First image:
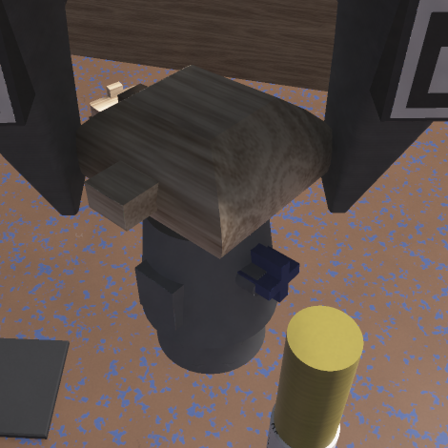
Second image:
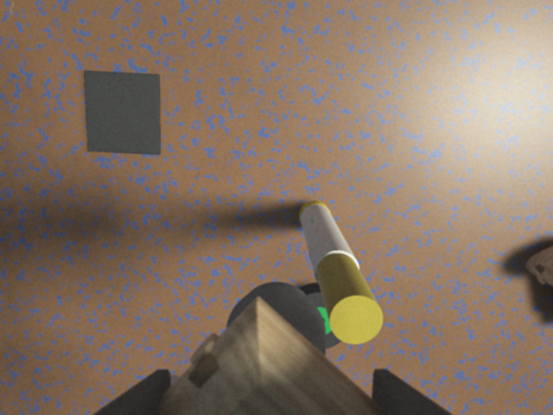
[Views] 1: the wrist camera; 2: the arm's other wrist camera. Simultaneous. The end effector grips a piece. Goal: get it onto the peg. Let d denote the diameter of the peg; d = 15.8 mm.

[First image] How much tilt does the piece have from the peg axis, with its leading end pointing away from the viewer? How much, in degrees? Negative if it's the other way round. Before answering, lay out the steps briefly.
Leading end at (211, 328)
50 mm back along its center line: (201, 125)
If it were straight, that would be at (211, 143)
The difference has a component of 18.3 px away from the viewer
At about 4.07 px/mm, that's 18.3 / 4.07 = 4.5 mm
Its tail end leans asin(4.5 / 50) = 5° that way, so its leading end points toward the viewer
Answer: -5
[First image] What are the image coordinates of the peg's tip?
(324, 336)
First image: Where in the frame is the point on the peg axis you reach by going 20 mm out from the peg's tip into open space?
(338, 276)
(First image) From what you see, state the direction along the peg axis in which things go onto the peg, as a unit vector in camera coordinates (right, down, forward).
[0.02, 0.73, 0.68]
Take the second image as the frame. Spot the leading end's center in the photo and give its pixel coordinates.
(276, 318)
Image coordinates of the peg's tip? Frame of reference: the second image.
(356, 320)
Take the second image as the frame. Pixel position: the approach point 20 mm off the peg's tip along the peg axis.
(371, 358)
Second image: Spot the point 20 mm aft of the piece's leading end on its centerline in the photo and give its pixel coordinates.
(274, 350)
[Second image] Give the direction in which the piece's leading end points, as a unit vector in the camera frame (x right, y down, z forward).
[0.03, -0.14, 0.99]
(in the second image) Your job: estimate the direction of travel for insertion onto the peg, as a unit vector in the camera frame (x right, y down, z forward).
[0.00, -0.24, 0.97]
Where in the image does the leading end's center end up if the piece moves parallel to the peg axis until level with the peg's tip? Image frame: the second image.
(276, 316)
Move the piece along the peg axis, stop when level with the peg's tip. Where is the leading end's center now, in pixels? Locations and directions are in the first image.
(211, 332)
